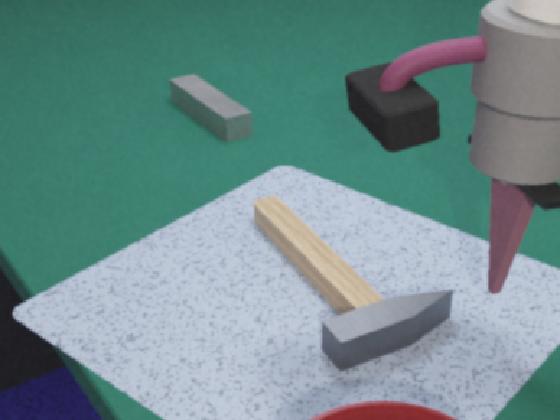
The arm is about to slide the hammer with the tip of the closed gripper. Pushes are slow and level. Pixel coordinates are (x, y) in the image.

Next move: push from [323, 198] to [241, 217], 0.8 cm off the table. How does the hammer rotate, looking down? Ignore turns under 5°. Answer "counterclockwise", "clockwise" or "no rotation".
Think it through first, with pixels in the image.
In the image, it goes mostly left.
The center of mass is at [373, 319]. Projected to the push's height, it's at [373, 325].
The push's line passes above the center of mass.
Pushing left, above the center of mass, turns it counterclockwise.
Answer: counterclockwise
